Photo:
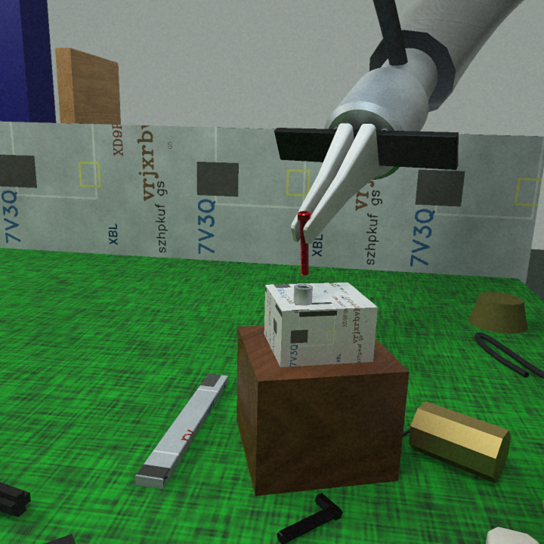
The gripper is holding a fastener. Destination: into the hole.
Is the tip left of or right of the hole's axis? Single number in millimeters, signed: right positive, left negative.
1

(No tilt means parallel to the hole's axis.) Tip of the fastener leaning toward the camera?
No

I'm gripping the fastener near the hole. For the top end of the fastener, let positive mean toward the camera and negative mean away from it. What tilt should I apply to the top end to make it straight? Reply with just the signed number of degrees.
-7

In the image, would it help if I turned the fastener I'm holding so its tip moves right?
No

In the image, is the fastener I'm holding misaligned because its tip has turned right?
Yes

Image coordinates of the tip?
(304,274)

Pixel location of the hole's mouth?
(303,286)

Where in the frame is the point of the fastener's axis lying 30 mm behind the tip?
(304,225)

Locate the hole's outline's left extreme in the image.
(297,286)

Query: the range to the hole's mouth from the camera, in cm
31.4 cm

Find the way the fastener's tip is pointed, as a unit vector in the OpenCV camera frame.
[0.03, 0.93, 0.37]

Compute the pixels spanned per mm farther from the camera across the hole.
0.5

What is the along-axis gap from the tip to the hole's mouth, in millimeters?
7 mm

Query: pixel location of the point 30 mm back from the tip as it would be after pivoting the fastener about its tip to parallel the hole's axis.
(307,224)

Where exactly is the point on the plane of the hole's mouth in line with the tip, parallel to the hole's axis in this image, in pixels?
(304,285)
